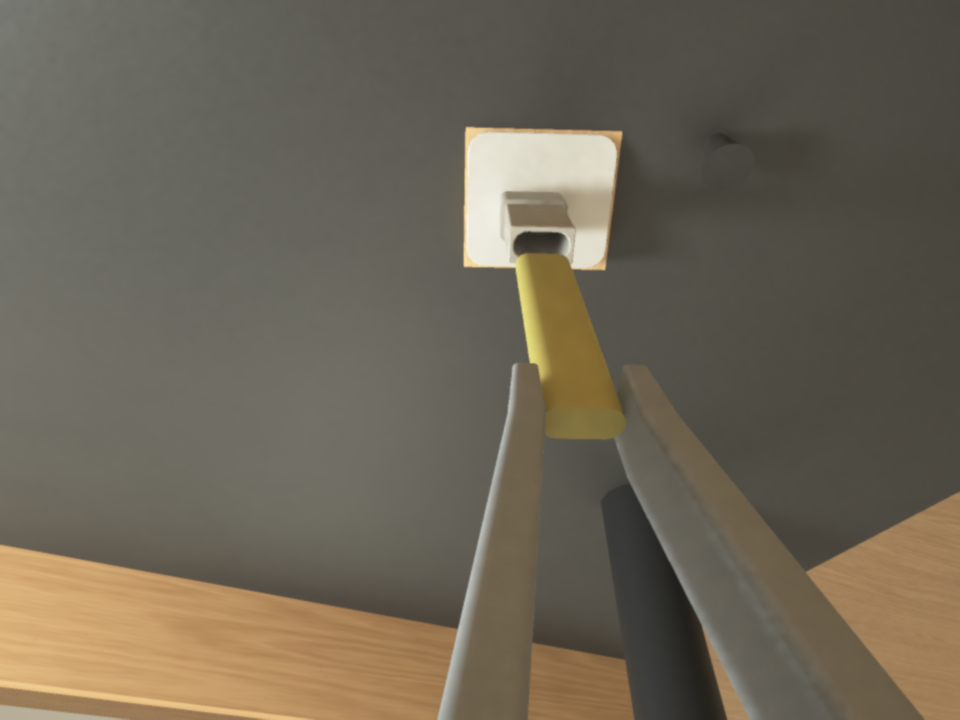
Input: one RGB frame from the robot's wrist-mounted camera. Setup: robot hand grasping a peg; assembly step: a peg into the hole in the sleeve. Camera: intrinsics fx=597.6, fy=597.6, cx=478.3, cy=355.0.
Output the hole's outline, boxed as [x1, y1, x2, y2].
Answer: [513, 231, 569, 260]
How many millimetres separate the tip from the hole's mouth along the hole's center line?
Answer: 24.1 mm
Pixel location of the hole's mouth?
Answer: (541,246)
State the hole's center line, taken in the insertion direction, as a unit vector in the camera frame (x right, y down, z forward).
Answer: [0.00, -0.45, 0.89]
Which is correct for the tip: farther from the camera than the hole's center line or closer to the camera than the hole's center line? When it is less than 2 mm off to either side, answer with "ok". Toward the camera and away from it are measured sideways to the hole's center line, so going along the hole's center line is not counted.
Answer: ok
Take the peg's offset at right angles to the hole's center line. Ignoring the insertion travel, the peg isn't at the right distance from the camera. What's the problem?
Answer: It's too close to the camera.
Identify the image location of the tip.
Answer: (542,265)
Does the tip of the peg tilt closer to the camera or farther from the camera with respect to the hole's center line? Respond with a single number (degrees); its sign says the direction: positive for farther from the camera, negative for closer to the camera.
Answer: -4.0
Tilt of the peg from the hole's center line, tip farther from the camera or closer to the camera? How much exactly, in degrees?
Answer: Closer, 4.0°
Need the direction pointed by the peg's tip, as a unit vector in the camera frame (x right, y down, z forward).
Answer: [-0.01, -0.51, 0.86]
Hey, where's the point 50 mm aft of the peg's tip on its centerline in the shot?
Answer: (559,332)
